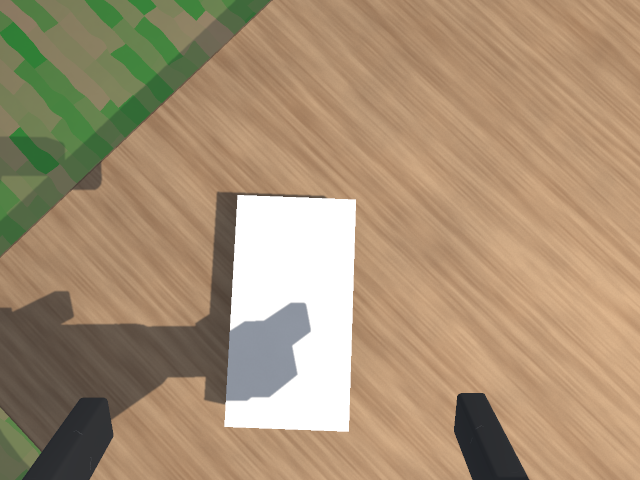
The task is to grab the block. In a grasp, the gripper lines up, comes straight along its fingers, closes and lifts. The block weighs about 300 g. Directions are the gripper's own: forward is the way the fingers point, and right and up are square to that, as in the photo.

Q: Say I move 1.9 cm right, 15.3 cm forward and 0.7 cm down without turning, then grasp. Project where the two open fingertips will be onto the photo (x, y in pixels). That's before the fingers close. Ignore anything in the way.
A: (250, 250) and (416, 248)

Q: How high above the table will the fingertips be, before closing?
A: 2.1 cm

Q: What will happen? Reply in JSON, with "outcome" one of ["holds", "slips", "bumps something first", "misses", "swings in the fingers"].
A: {"outcome": "bumps something first"}

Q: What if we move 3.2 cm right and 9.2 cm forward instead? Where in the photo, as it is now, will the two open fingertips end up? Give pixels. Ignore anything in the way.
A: (260, 281) and (470, 278)

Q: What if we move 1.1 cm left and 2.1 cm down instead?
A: (85, 474) and (411, 469)

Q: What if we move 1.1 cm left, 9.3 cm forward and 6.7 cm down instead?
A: (181, 404) and (372, 402)

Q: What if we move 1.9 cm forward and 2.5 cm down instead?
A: (145, 437) and (433, 434)
